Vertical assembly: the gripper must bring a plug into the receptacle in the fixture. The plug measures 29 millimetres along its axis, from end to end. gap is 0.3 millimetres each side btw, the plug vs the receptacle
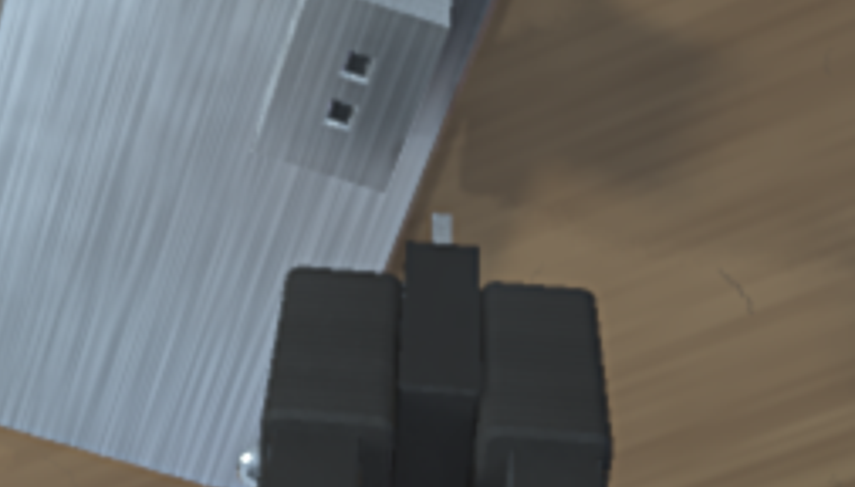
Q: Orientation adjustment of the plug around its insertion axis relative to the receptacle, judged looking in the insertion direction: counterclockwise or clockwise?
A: clockwise

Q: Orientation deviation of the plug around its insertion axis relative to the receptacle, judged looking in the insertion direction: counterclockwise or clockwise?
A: counterclockwise

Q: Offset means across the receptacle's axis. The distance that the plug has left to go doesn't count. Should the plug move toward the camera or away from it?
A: toward

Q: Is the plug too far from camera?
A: Yes

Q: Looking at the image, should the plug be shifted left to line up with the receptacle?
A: Yes

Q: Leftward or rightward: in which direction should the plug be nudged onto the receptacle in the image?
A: Leftward
